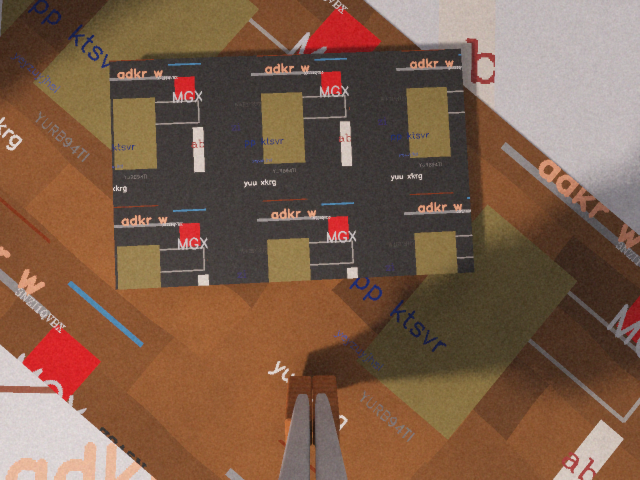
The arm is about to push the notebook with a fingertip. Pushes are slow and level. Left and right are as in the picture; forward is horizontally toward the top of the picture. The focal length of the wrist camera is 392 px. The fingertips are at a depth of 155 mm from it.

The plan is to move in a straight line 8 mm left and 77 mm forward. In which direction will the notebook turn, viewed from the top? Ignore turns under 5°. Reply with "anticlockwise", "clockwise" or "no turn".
no turn

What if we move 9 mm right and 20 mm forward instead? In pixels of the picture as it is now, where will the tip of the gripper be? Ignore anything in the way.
(333, 335)

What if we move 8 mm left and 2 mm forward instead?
(292, 381)
